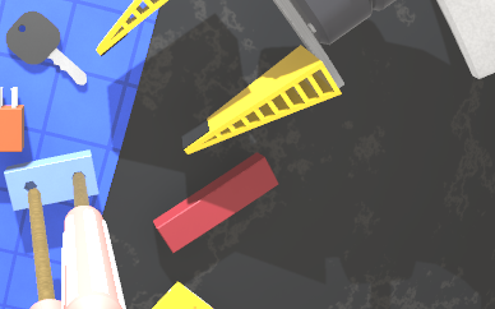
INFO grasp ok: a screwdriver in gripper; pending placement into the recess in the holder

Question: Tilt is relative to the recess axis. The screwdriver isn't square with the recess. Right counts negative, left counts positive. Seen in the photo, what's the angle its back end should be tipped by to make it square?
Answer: 11°

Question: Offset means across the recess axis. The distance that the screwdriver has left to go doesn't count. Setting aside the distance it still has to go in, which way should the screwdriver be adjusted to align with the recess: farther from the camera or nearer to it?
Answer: Farther

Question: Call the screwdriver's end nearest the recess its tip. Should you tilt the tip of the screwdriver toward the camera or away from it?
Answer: away

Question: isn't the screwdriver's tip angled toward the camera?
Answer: yes

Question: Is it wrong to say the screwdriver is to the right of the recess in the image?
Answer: No

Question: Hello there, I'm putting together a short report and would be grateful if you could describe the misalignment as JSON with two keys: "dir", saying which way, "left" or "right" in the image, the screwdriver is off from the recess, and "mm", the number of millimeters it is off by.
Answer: {"dir": "right", "mm": 2.3}

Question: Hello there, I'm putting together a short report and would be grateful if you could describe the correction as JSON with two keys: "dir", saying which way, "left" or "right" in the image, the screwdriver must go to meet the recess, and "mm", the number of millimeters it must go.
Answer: {"dir": "left", "mm": 2.3}

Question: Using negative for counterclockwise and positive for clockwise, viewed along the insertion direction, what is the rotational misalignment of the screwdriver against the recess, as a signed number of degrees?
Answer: +10°

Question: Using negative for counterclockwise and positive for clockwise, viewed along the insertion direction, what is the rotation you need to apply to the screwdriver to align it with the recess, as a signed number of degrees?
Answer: -10°

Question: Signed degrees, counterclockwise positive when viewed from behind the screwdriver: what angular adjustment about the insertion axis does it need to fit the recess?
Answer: +10
